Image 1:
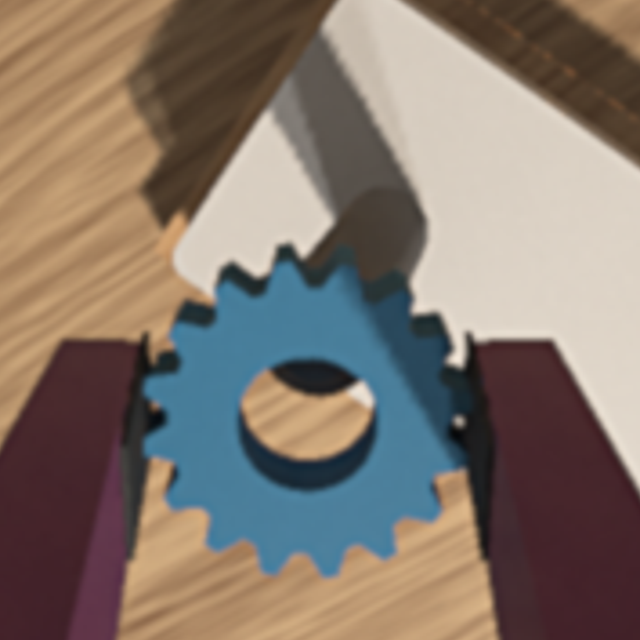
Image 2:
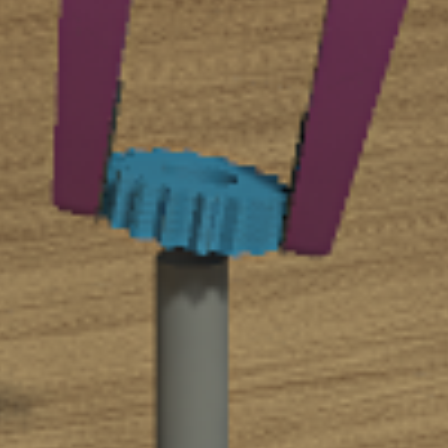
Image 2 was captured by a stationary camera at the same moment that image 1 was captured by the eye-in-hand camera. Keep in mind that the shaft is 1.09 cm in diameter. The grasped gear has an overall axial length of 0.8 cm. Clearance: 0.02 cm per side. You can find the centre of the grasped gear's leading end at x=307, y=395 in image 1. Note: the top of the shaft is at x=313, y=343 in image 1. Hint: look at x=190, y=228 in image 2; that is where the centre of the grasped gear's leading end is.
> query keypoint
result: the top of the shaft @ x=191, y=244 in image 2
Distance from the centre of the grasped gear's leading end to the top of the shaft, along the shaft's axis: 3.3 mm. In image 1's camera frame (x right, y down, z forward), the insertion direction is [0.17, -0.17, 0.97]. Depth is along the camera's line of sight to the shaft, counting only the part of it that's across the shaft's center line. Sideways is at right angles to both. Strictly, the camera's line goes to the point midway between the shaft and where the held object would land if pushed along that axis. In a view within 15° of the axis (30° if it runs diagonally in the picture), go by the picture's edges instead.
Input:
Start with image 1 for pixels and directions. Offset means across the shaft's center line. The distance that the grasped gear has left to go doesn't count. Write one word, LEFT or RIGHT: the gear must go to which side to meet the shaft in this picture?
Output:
LEFT

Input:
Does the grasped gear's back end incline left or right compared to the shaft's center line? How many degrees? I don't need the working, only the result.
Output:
Right, 8 degrees

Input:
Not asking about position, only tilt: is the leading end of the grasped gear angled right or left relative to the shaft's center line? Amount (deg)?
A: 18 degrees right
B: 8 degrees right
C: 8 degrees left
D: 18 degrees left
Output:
C

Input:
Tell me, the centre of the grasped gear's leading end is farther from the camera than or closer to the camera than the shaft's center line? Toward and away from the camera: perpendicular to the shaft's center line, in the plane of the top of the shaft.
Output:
Farther

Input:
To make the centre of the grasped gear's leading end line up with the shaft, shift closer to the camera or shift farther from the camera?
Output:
Closer
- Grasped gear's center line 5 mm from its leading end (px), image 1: x=307, y=412
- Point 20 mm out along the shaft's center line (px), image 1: x=270, y=411
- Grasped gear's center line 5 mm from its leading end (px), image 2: x=195, y=195
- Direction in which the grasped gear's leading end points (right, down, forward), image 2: [-0.14, 0.98, 0.17]
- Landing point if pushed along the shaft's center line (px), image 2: x=190, y=250
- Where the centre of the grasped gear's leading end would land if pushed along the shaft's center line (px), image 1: x=313, y=384
